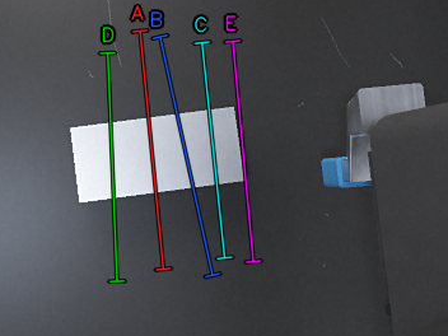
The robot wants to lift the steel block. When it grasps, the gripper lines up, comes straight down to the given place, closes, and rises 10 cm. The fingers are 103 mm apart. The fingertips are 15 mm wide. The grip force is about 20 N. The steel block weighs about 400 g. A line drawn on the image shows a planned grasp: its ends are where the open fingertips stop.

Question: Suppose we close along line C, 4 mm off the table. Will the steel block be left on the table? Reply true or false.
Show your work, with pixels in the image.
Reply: Open fingertips: [202, 42] and [224, 258]
Way in: clear.
The fingers overlap it by 17 mm from their tips.
Width at the pads: 33 mm
Once gripped, the pads press on it head-on.
Weight: about 400 g
Center of mass: [156, 154], 28 mm horizontally from the middle of where it's gripped
The pads can hold that.
Answer: false
